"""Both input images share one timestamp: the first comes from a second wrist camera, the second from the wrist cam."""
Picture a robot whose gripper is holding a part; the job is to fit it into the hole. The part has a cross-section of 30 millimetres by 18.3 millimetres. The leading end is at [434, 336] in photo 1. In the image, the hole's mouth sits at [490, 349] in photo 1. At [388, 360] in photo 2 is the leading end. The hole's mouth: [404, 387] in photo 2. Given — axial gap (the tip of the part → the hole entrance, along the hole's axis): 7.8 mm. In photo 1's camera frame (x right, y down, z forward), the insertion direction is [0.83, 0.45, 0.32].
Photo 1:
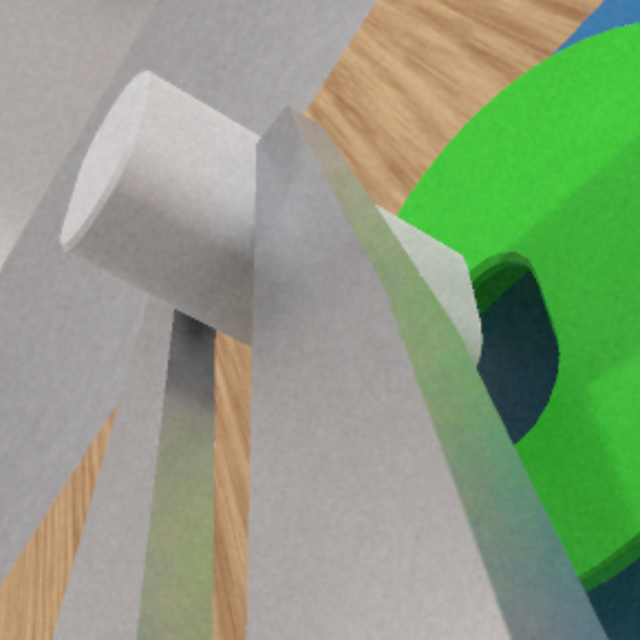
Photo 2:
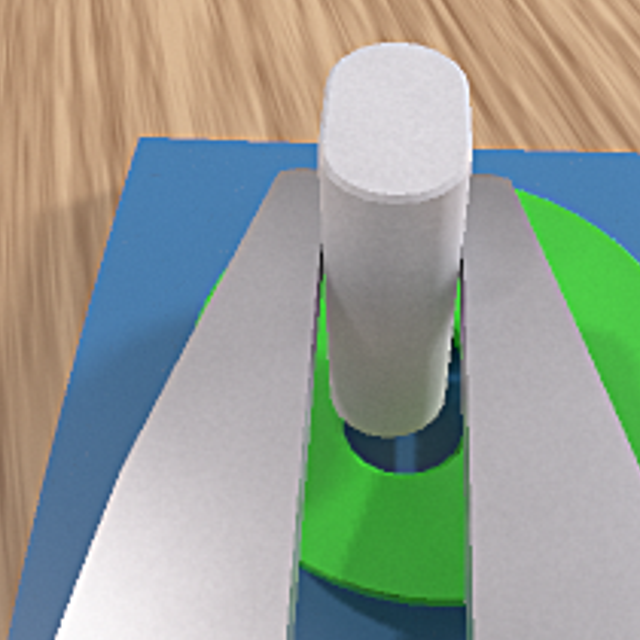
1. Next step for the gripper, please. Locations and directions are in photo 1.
Shift the part 0.0021 m up in the image and 0.0019 m closer to the camera. Then guide it straight in.
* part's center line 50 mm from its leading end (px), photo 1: [125, 166]
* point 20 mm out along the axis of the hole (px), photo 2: [407, 320]
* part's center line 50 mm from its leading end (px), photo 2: [395, 131]
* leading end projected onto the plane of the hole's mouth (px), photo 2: [387, 384]
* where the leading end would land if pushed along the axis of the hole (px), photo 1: [476, 359]
